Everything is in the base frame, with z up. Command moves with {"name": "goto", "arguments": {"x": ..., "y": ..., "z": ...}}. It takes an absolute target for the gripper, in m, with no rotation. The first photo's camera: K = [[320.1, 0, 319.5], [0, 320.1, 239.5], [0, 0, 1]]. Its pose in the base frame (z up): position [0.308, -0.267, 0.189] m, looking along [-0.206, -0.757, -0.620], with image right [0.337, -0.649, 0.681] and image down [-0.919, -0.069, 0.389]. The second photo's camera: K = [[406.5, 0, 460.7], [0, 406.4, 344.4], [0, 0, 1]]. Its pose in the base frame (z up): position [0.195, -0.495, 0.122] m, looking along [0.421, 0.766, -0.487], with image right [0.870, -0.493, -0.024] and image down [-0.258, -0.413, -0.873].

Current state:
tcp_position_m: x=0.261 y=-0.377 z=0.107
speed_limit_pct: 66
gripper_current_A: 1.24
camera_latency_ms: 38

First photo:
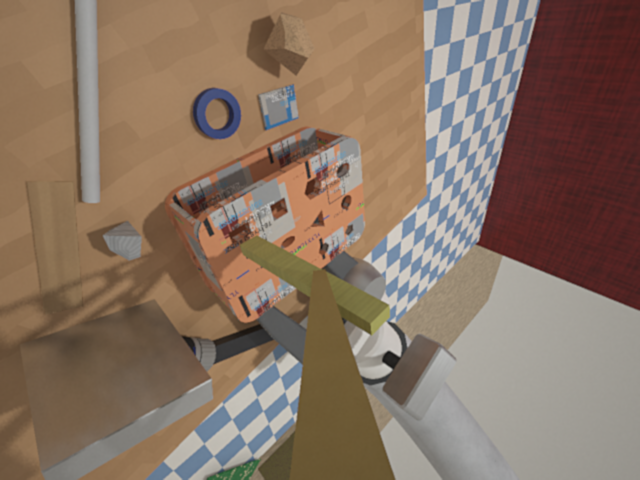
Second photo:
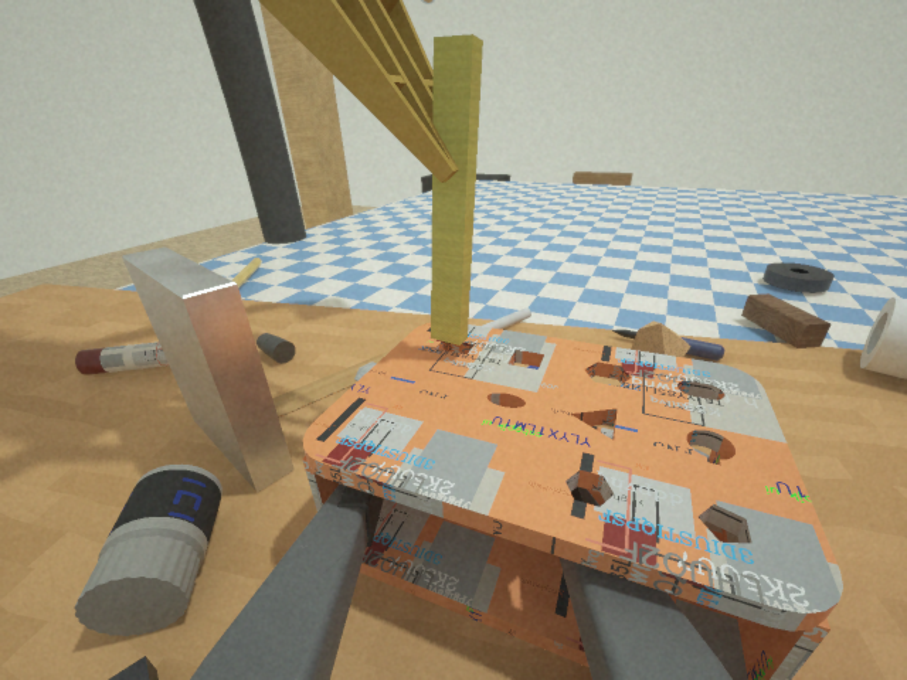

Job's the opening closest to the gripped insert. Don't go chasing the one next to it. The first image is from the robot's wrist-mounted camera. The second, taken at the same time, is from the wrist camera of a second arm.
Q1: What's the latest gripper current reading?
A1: 1.24 A
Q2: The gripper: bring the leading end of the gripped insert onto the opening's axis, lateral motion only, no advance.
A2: {"name": "goto", "arguments": {"x": 0.265, "y": -0.373, "z": 0.107}}
